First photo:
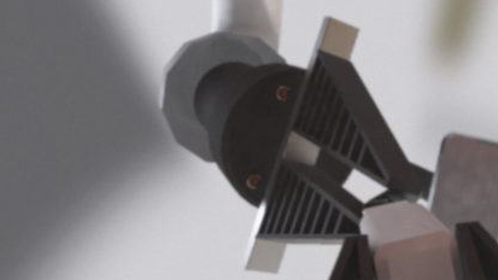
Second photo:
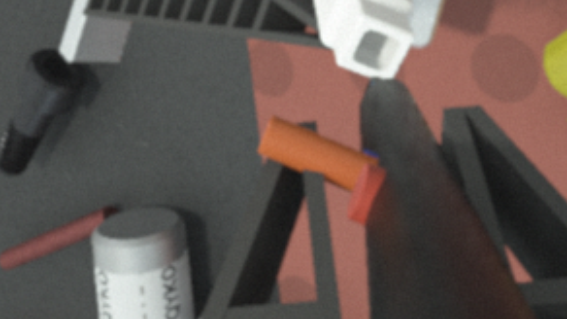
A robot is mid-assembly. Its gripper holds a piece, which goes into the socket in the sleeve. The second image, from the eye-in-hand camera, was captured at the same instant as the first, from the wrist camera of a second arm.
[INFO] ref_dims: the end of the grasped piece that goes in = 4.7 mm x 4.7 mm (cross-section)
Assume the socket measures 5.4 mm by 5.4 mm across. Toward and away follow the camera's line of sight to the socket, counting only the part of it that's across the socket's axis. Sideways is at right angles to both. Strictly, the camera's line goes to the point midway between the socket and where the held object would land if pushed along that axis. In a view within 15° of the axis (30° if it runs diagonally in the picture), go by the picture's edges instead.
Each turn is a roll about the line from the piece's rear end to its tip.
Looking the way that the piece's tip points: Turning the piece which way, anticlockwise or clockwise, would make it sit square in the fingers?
Anticlockwise
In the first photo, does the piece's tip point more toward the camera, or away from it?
Toward
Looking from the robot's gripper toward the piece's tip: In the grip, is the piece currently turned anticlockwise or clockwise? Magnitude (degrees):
Clockwise, 28°
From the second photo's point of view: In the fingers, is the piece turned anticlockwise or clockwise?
Clockwise
